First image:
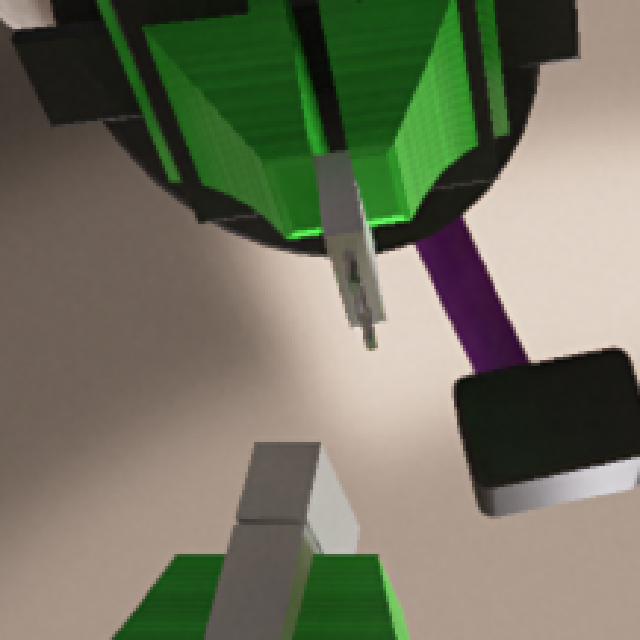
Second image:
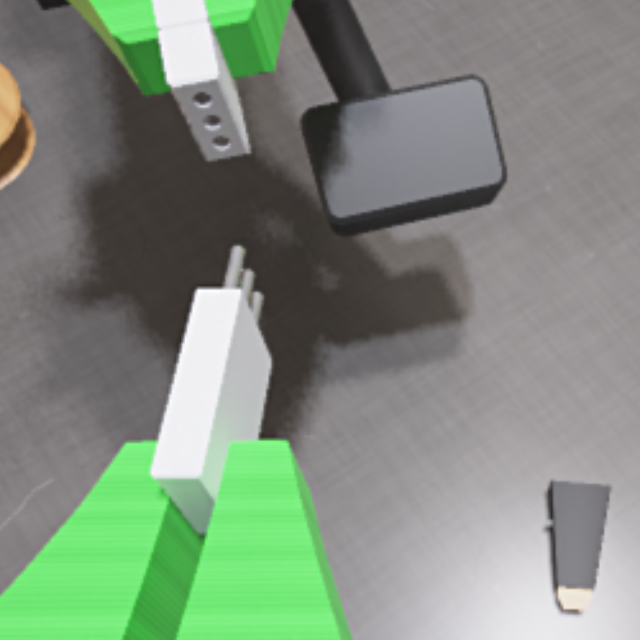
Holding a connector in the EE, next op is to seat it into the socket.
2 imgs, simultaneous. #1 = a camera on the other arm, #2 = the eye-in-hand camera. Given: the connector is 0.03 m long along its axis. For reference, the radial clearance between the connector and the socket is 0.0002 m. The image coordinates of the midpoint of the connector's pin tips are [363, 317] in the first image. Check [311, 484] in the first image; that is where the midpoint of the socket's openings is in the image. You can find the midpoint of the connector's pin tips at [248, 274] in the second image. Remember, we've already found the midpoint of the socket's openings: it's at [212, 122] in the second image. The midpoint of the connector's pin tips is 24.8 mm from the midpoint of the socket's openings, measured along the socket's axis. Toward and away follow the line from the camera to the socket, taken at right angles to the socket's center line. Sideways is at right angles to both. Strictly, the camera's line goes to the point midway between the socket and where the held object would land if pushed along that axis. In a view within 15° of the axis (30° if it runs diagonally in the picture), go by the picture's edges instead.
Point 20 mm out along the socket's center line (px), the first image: [342, 334]
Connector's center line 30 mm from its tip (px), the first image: [343, 198]
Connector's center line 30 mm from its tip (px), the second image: [198, 504]
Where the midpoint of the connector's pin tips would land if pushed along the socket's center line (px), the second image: [214, 107]
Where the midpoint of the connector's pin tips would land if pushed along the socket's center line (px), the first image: [327, 498]
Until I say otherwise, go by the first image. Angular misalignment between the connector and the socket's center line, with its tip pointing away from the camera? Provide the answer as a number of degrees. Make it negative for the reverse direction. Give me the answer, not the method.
-16
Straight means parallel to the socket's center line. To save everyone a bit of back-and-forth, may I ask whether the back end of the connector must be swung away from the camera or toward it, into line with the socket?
Toward
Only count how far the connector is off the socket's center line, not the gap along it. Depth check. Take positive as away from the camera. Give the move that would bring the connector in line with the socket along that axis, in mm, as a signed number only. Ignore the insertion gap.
-1.6
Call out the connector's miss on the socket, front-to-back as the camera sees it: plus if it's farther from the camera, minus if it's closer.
+1.6 mm
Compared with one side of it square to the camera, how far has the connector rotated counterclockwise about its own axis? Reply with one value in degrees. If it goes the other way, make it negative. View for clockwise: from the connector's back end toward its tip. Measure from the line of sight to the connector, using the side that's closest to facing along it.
-6
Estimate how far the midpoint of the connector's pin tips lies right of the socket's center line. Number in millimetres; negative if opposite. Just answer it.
1.7
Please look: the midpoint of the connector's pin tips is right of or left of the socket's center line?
Right
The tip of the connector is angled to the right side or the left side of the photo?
It is angled to the right side.
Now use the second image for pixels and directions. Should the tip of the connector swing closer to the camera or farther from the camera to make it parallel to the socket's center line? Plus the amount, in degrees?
Closer, 8°
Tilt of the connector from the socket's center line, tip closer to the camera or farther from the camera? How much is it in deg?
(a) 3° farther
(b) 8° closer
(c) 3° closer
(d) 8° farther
d
